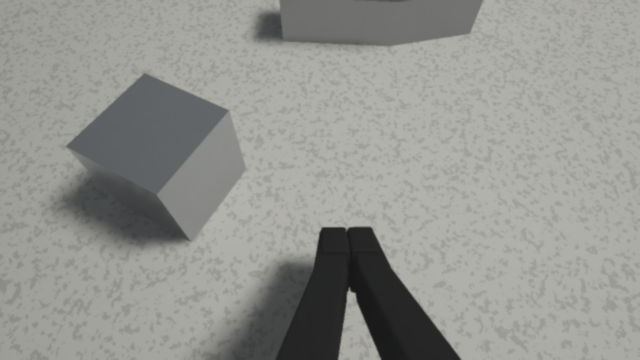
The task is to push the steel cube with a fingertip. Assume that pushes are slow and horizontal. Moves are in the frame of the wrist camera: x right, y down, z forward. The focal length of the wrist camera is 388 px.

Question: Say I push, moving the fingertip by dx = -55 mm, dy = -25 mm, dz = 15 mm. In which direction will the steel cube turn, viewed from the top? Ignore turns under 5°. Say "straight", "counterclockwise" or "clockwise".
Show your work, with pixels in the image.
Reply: The push goes from (346, 246) to (195, 172).
In the image, it goes mostly left.
The center of mass is at (168, 159).
The push's line passes through the center of mass.
Pushing left, through the center of mass, slides it with almost no turn.
Answer: straight
